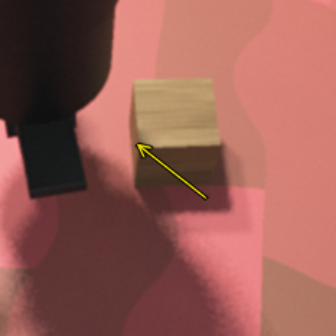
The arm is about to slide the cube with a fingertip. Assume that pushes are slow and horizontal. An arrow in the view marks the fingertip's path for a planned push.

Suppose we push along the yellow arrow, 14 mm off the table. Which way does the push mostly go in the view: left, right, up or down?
left

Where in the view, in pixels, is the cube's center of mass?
(172, 133)

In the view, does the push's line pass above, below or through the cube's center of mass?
Below it

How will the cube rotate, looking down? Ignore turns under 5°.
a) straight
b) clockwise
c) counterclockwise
b
